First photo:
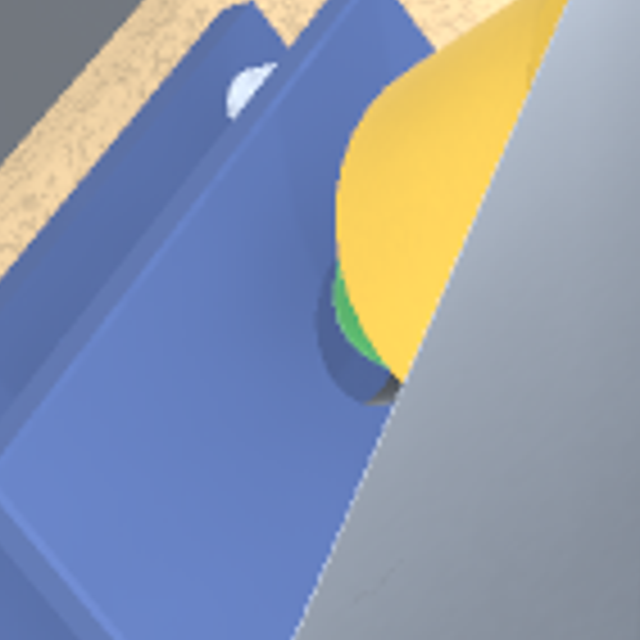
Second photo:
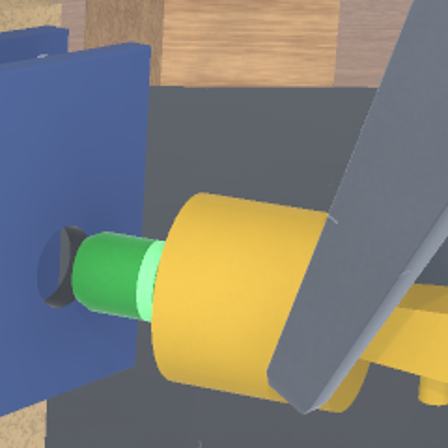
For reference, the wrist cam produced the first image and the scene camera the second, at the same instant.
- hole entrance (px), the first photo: [377, 319]
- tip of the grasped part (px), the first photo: [388, 299]
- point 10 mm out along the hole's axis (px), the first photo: [475, 305]
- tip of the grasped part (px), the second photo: [86, 269]
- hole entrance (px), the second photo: [64, 266]
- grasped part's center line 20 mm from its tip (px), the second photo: [226, 293]
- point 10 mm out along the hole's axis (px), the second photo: [124, 283]
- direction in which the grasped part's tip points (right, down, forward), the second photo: [-0.95, -0.16, 0.28]
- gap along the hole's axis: 2.4 mm
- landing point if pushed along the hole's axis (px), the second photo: [72, 265]
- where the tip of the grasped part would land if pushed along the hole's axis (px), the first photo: [366, 303]
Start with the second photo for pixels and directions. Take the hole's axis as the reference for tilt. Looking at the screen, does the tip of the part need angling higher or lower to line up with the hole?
Higher
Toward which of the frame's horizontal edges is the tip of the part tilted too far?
Toward the bottom edge
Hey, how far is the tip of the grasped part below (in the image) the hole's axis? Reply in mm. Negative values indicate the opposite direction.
-0.5
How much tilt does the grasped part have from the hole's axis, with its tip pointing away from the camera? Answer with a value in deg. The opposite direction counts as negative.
-14
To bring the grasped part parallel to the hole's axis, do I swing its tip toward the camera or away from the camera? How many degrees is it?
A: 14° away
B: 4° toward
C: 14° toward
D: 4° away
A
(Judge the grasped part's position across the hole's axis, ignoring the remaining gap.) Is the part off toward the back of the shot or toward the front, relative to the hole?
Toward the back
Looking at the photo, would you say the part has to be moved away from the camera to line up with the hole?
No
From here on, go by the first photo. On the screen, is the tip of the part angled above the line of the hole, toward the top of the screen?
No
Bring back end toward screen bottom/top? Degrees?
Toward screen bottom, 11°
